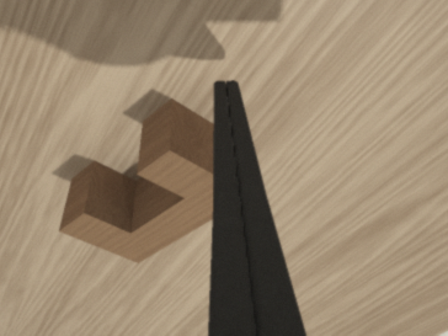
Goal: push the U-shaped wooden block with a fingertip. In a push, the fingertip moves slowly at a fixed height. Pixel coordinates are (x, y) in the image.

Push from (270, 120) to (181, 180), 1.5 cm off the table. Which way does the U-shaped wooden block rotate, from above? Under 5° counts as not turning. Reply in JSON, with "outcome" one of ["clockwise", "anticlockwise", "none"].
{"outcome": "none"}
